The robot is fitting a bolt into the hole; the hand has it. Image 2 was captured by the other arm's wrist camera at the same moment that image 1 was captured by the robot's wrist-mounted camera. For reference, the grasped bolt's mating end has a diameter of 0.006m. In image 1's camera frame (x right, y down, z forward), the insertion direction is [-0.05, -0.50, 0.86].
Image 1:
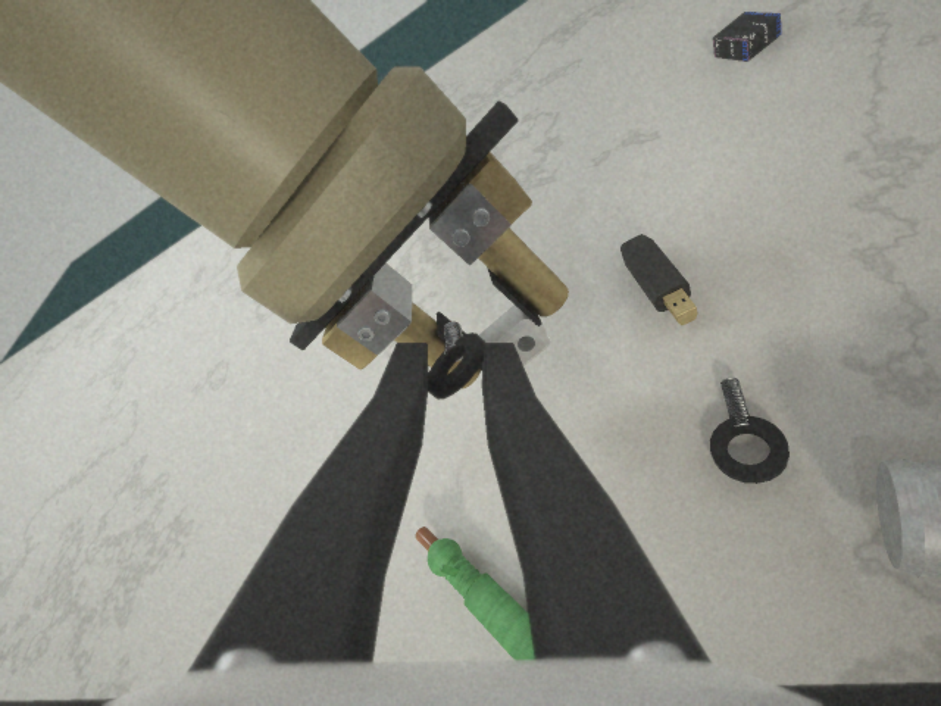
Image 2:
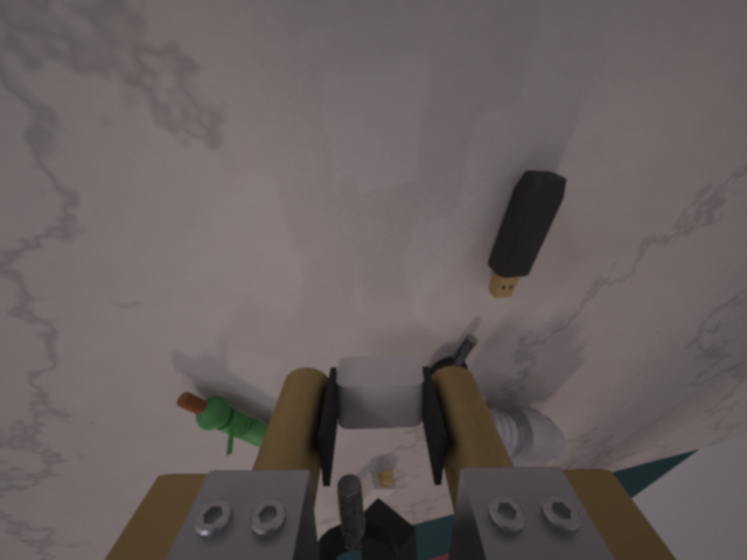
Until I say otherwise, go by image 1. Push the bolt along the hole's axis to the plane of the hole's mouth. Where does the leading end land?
(452, 328)

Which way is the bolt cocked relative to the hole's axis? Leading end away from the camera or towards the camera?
away

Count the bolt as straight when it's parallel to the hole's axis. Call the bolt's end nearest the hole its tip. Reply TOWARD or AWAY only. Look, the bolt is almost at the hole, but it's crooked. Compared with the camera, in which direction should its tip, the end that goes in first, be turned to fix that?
TOWARD

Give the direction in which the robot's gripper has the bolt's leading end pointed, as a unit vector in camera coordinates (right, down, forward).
[-0.06, -0.45, 0.89]

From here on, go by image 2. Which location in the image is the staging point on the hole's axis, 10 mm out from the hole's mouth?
(396, 440)

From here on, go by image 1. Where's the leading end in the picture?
(452, 328)

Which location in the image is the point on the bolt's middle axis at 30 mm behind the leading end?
(455, 373)

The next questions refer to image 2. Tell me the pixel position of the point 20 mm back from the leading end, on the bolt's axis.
(354, 544)

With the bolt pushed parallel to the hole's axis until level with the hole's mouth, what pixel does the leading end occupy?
(348, 483)

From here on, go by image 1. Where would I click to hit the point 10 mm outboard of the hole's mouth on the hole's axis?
(531, 358)

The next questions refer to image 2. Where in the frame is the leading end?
(349, 483)

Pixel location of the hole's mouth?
(397, 414)

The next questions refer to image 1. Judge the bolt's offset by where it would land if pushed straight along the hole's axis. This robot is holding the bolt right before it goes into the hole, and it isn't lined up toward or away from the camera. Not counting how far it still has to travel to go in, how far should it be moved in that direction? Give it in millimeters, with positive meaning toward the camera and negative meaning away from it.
-11 mm

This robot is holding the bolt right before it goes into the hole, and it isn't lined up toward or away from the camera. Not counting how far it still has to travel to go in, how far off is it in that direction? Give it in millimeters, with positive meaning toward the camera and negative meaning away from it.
+11 mm

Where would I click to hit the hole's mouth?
(526, 343)
